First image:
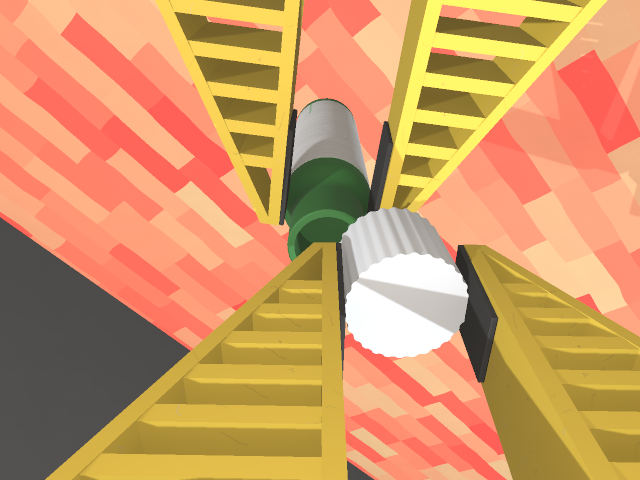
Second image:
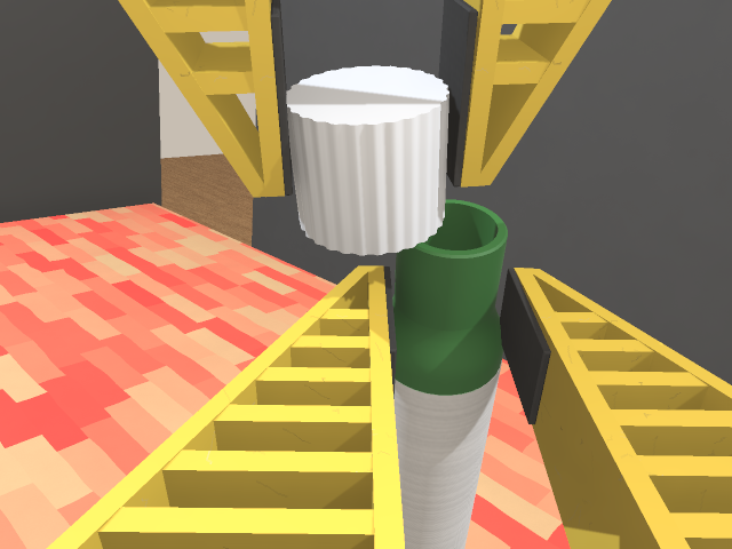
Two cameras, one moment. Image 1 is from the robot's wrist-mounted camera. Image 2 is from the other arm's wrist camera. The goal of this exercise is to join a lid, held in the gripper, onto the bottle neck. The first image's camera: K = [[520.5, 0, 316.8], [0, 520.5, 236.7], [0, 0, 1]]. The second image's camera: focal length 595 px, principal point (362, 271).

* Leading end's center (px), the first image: (388, 256)
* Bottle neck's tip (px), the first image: (327, 247)
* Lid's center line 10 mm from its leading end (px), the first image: (398, 282)
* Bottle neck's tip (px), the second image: (452, 225)
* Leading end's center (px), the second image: (371, 214)
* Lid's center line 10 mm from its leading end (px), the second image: (368, 150)
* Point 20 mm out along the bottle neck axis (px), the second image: (466, 92)
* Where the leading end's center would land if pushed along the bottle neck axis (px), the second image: (371, 228)
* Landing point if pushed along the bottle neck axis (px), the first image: (387, 250)
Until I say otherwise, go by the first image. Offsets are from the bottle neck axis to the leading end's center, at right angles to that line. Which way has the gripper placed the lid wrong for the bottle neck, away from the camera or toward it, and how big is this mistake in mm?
Away from the camera, 2.4 mm.
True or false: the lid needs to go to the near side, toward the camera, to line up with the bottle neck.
True
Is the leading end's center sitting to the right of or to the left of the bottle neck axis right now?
Right
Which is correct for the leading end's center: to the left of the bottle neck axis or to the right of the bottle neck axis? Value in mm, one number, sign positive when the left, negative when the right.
-11.8
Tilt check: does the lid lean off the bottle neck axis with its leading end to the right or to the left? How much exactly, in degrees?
Left, 3 deg
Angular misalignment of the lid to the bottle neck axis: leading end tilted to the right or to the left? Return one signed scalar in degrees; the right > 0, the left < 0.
-3
